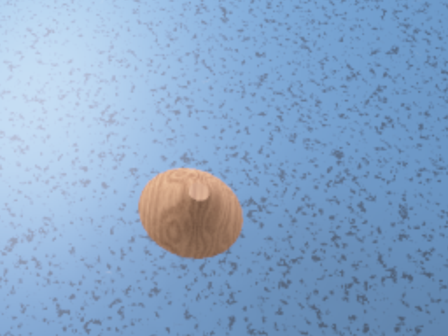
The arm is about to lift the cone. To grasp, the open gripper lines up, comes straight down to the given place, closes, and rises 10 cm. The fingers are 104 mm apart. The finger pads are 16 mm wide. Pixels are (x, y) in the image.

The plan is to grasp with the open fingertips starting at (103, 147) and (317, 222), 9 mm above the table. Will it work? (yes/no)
no
